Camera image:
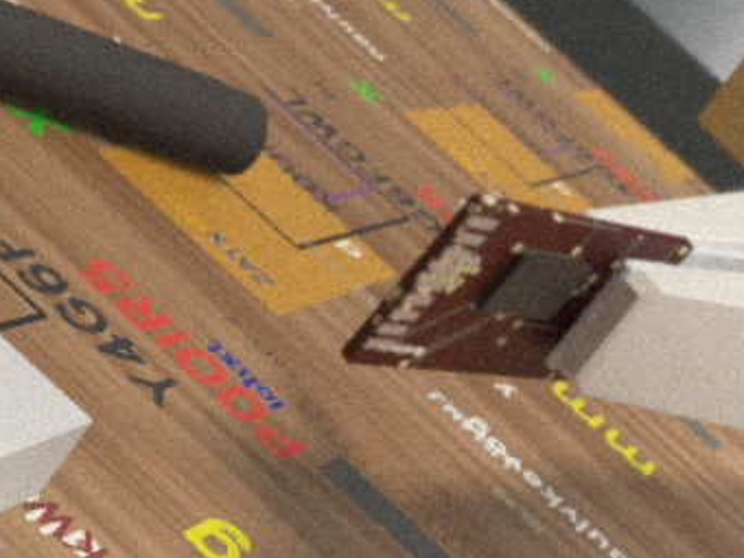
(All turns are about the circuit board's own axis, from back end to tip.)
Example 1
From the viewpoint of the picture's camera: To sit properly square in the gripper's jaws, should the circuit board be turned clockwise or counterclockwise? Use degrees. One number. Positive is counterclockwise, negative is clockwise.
4
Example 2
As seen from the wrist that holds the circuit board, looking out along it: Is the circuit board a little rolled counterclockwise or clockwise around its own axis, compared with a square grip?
counterclockwise
